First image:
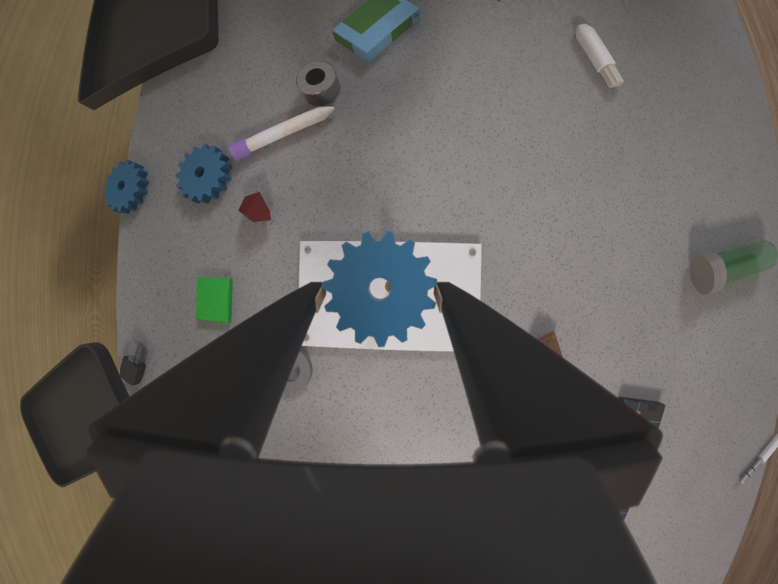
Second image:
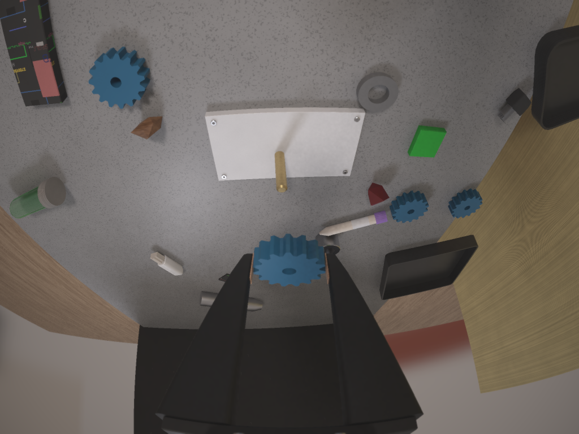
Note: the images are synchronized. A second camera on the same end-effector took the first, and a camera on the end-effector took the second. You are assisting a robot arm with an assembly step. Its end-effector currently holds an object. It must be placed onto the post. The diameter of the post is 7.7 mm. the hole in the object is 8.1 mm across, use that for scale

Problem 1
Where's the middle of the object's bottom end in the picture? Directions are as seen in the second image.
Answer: (289, 253)
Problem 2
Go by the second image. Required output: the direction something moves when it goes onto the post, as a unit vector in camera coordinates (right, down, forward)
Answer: [-0.07, -0.81, 0.58]
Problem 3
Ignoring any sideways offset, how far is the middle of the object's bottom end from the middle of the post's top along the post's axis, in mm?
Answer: 50.3 mm
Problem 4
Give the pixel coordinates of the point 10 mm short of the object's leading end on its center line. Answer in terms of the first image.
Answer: (379, 289)
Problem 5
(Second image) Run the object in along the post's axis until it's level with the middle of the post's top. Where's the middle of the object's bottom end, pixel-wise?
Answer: (284, 189)
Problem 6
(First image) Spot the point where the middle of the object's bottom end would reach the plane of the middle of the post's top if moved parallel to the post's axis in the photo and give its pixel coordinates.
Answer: (389, 288)
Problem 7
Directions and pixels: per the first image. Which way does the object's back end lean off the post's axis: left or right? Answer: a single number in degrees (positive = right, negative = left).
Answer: +4
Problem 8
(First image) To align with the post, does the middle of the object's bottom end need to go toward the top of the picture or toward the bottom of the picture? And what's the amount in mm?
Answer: Up, 1.0 mm
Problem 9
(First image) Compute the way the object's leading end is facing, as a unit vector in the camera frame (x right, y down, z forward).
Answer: [0.00, -0.05, 1.00]
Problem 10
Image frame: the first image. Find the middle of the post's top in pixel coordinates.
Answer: (392, 286)
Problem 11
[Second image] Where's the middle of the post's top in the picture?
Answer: (282, 190)
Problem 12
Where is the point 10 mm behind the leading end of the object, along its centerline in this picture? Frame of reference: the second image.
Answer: (289, 268)
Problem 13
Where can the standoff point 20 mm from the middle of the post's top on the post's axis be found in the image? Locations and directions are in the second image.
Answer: (283, 213)
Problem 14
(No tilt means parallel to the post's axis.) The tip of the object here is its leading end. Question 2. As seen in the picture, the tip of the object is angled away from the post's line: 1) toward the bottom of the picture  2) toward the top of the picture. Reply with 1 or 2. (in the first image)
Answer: 2
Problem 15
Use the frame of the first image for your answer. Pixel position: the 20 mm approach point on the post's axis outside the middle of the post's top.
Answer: (389, 286)
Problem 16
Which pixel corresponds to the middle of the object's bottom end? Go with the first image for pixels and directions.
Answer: (380, 288)
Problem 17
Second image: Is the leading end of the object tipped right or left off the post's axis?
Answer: Right
